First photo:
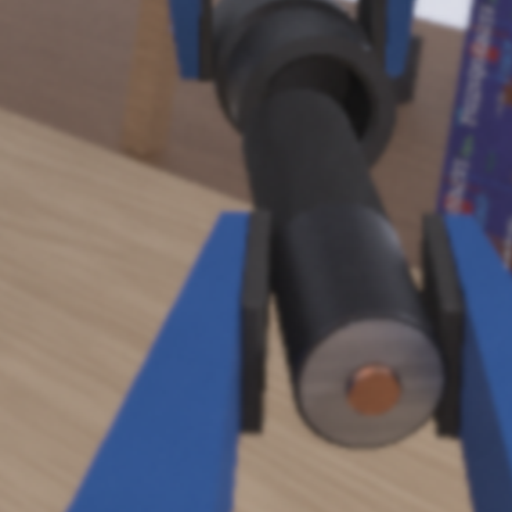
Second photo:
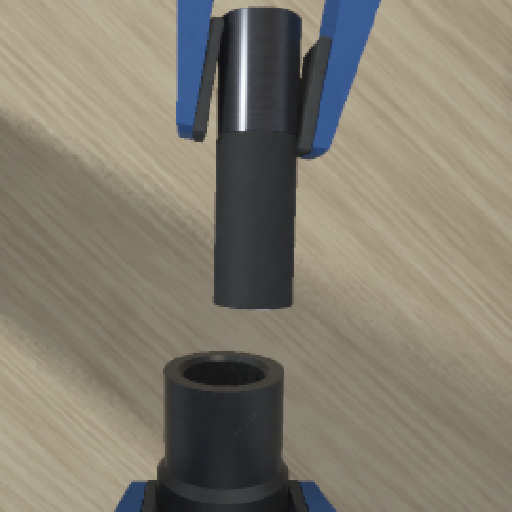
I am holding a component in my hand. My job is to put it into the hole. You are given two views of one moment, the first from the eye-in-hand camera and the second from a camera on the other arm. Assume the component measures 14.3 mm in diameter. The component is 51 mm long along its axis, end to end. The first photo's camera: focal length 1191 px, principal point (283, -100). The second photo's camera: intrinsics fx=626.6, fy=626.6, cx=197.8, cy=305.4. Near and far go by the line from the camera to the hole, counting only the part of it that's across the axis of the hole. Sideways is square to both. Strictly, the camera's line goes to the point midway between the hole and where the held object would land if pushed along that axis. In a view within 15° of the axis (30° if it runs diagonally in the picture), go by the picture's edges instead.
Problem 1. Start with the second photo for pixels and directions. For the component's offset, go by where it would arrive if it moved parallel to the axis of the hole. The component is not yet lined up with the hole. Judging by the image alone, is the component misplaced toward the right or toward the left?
Toward the right
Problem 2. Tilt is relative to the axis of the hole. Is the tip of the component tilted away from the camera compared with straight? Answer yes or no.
no
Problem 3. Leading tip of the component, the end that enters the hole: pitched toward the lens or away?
Toward the lens
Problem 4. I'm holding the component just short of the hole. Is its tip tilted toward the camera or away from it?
Toward the camera.
